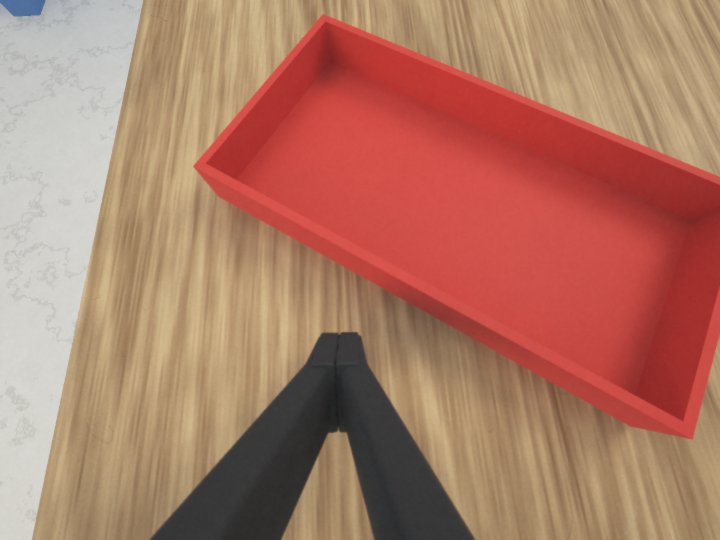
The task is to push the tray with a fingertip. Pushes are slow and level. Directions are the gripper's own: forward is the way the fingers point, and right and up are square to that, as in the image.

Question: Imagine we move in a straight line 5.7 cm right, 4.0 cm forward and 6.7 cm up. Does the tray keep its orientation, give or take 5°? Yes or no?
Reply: Yes

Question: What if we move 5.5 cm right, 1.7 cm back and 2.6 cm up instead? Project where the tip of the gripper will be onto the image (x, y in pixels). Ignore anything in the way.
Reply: (496, 313)

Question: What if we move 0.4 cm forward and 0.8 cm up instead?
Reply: (340, 340)

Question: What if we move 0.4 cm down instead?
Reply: (341, 370)

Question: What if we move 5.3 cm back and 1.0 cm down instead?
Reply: (330, 502)
